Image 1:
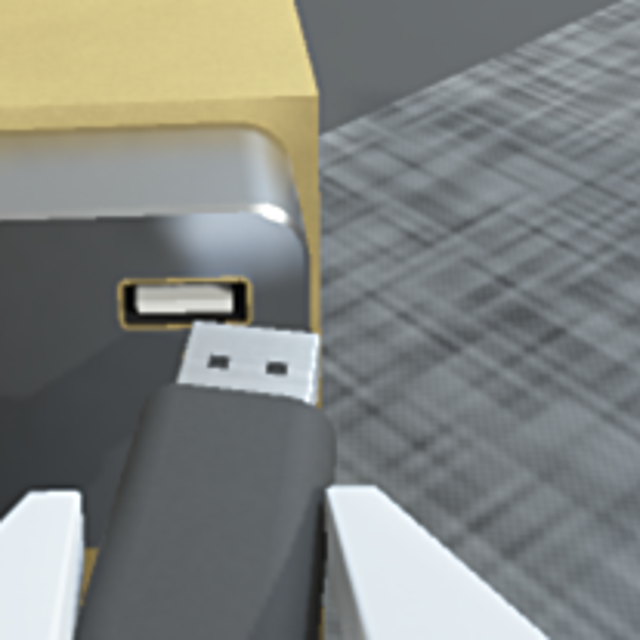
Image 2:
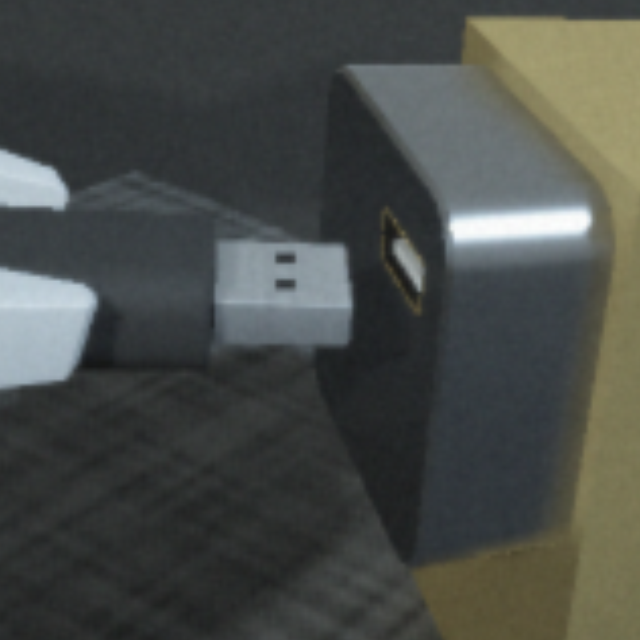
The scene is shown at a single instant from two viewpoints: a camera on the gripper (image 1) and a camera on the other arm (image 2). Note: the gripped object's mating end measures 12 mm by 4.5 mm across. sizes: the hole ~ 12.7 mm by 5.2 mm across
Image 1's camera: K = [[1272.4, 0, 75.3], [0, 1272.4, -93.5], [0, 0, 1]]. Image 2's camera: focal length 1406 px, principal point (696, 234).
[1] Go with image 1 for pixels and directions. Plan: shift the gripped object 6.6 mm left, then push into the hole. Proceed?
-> No. Swing the gripped object's rear end 11.8 degrees right, pivoting on its tip. Then make that move, and guide it straight in.
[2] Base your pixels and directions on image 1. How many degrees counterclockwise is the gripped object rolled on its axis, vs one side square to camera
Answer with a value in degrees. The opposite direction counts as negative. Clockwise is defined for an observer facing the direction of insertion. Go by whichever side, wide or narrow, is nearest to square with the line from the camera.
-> +10.7
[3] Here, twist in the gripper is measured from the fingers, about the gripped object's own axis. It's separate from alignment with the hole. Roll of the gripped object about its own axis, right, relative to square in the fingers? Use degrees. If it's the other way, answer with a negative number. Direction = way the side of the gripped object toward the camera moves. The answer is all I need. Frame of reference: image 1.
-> +0.1
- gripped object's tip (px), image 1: (256, 346)
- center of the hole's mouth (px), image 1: (185, 303)
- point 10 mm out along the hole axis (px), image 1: (187, 369)
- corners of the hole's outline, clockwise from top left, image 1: (120, 283), (247, 279), (248, 323), (124, 326)
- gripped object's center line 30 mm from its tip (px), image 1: (204, 603)
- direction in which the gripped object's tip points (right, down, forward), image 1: [0.26, -0.32, 0.91]
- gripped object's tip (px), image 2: (346, 294)
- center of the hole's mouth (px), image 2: (401, 260)
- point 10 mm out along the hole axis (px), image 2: (301, 267)
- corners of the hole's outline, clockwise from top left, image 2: (385, 209), (423, 266), (418, 313), (381, 254)
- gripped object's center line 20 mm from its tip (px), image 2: (118, 288)
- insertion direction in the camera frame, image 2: [0.87, -0.06, 0.48]
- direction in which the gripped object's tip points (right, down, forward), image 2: [0.95, 0.04, 0.32]
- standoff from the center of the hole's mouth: 7.4 mm
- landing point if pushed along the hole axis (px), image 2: (422, 288)
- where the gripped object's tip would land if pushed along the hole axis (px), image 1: (250, 298)
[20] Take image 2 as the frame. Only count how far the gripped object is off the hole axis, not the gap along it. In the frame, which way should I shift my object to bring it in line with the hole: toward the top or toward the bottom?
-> top
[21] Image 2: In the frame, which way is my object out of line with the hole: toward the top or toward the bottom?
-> bottom
